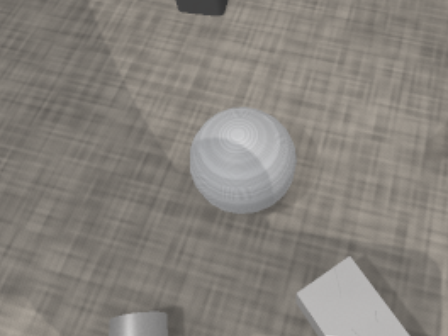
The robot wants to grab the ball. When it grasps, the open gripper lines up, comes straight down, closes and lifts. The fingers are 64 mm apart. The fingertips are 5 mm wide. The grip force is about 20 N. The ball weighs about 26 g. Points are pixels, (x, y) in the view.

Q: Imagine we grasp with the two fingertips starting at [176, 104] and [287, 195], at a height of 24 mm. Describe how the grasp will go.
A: It's held firmly, and lifts cleanly.
